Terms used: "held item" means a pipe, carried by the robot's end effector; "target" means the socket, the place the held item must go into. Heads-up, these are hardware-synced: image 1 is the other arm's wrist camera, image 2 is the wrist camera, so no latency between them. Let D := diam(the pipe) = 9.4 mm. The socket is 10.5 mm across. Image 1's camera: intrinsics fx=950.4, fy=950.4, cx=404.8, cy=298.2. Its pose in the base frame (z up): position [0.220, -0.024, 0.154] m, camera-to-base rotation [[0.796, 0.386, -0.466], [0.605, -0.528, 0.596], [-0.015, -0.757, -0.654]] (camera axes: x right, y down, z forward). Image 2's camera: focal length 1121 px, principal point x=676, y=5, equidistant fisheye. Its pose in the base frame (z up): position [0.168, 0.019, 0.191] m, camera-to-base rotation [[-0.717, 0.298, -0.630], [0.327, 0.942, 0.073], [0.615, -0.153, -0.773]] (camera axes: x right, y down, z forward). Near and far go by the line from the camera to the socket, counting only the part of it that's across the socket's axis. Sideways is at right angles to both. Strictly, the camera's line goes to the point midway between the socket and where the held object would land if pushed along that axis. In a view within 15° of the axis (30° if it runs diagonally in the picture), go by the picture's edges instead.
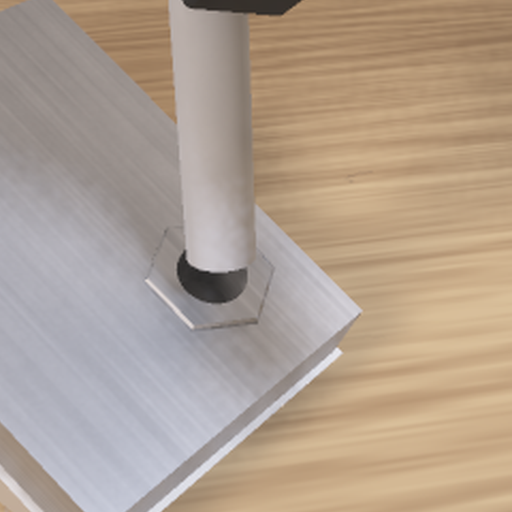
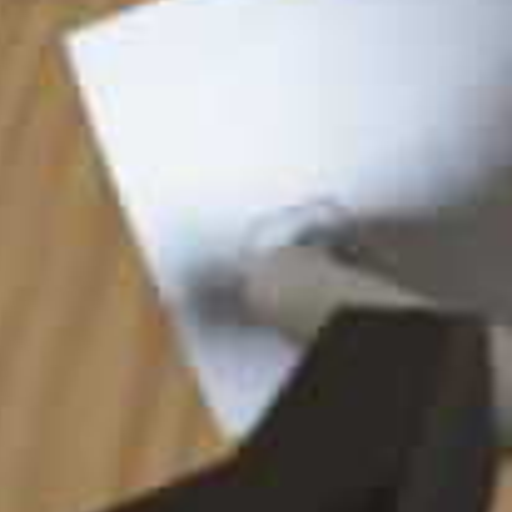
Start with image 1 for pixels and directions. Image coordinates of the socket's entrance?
x=212, y=272
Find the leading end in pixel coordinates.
x=221, y=255
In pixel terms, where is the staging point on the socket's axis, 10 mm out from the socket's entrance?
x=227, y=236
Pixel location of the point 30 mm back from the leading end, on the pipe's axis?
x=210, y=36
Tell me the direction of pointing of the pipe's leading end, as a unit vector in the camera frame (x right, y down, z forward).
[-0.05, 0.87, 0.49]
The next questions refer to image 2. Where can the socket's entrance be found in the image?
x=314, y=281
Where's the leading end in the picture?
x=283, y=286
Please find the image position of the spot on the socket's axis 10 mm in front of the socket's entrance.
x=303, y=304
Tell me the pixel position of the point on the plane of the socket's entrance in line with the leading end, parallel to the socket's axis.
x=294, y=266
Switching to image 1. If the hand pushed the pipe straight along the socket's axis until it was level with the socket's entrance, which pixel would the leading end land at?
x=208, y=288
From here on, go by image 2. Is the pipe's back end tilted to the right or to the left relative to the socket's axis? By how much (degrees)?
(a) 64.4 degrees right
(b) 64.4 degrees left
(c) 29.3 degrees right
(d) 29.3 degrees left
c
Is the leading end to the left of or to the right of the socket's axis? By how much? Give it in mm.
left, 2.8 mm
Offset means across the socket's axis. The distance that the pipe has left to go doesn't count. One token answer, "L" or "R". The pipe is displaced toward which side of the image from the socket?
L
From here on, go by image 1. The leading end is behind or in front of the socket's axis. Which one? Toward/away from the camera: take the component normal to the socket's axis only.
in front
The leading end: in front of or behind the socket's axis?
in front
